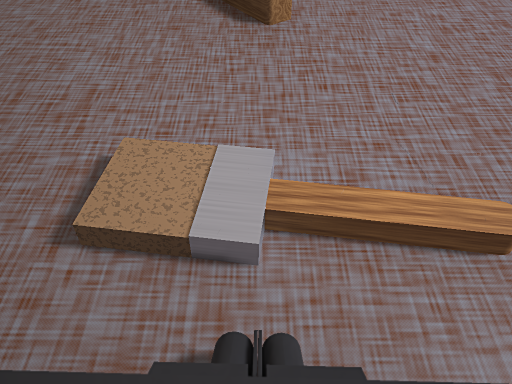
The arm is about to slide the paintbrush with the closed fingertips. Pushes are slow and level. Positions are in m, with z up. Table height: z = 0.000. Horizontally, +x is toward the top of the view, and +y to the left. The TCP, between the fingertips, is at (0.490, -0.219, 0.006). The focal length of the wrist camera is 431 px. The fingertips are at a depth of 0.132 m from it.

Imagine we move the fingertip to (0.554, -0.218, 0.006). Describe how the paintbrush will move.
It slides along with almost no turn.

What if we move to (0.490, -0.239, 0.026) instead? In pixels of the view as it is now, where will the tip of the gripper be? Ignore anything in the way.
(331, 322)

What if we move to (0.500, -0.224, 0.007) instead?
(272, 324)
